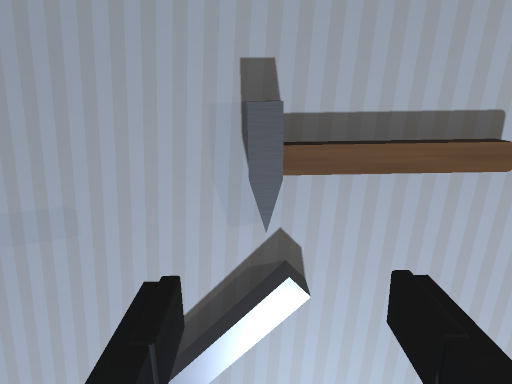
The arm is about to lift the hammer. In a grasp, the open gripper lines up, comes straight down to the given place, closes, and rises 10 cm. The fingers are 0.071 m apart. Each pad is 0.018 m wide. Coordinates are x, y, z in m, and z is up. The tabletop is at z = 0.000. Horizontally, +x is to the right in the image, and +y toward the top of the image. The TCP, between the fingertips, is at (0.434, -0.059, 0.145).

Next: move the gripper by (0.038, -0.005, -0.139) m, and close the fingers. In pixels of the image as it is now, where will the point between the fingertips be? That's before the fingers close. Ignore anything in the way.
(318, 196)

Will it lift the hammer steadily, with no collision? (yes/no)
no
